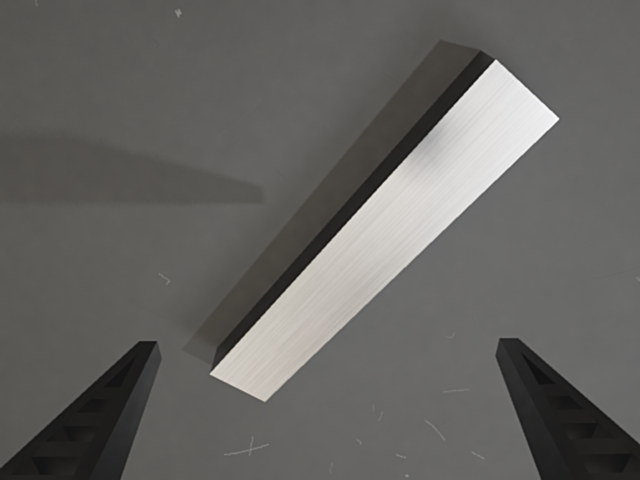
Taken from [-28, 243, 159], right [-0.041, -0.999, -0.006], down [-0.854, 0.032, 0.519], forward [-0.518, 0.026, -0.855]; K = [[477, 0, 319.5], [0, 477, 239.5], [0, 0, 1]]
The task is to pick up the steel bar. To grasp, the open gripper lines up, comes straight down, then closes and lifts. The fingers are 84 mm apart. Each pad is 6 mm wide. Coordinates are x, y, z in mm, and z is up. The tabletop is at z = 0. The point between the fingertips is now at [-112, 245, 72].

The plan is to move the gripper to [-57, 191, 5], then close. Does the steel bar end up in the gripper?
No.

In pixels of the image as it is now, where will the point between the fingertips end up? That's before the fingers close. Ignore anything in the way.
[497, 54]

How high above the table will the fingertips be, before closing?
5 mm

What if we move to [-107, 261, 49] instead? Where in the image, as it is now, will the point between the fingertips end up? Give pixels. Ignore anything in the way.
[270, 278]

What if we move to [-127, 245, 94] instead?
[330, 465]
